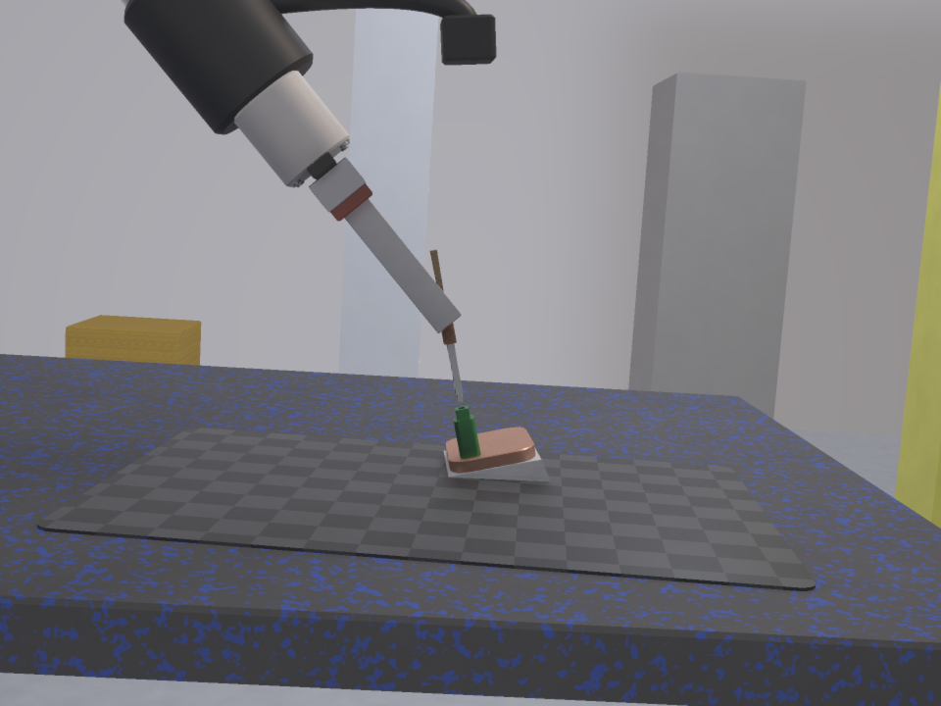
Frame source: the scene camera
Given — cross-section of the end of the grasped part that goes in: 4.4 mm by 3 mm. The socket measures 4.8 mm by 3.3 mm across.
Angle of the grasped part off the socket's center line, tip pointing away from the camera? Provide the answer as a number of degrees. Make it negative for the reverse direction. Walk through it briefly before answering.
If it were straight, the grasped part would be seen about 80° from end-on
It's seen about 80° from end-on
Its tail end leans 80 - 80 = 0°
Answer: 0
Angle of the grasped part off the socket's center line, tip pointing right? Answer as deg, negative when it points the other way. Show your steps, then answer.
Tip at (460, 401)
50 mm back along its center line: (444, 312)
If it were straight, that would be at (444, 312)
The difference has a component of 0.0 px right
At about 1.84 px/mm, that's 0.0 / 1.84 = 0.0 mm
Its tail end leans asin(0.0 / 50) = 0° that way
Answer: 0
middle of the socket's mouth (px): (461, 408)
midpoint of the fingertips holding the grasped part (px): (449, 323)
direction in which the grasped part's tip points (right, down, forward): [0.17, 0.97, 0.14]
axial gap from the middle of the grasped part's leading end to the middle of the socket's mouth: 2.0 mm
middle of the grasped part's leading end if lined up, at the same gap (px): (461, 404)
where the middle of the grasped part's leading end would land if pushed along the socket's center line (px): (461, 405)
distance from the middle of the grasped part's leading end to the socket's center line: 8.5 mm
